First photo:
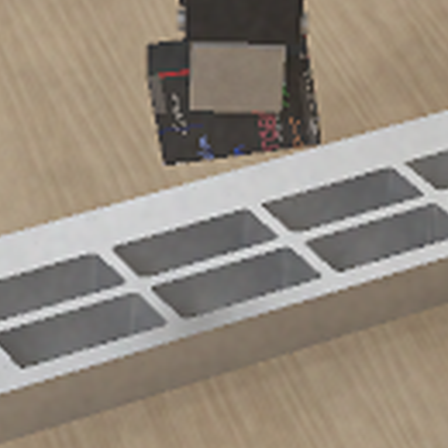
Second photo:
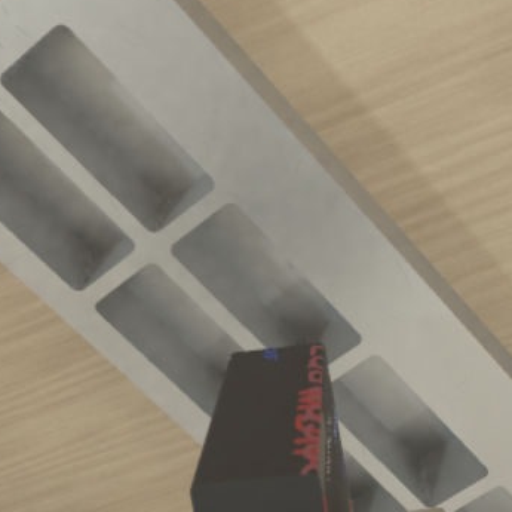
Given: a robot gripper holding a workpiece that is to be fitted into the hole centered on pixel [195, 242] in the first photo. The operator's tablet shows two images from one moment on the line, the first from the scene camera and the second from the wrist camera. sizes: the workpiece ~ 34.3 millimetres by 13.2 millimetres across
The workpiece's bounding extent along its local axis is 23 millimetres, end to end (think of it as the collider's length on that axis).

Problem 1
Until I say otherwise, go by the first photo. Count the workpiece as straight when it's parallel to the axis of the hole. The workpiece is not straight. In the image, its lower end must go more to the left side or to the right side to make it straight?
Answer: left
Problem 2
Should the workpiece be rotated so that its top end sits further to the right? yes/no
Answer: yes
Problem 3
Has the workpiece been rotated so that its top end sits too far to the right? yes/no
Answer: no
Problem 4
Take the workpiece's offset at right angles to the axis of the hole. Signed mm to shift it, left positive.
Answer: 9 mm
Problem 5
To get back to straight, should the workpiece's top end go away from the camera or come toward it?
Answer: Away
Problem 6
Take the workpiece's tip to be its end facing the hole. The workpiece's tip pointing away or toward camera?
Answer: away
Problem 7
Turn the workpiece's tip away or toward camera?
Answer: toward
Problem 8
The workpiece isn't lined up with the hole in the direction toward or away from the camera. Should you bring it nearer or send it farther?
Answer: Nearer
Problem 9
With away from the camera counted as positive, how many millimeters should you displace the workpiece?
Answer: -4 mm
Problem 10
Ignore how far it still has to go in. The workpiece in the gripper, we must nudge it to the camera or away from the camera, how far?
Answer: To the camera, 4 mm.
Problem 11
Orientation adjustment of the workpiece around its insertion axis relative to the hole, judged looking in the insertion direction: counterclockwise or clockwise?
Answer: counterclockwise
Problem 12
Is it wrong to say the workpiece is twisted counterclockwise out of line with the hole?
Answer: Yes
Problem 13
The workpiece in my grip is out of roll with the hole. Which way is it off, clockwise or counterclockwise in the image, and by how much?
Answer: Clockwise, by 30°.
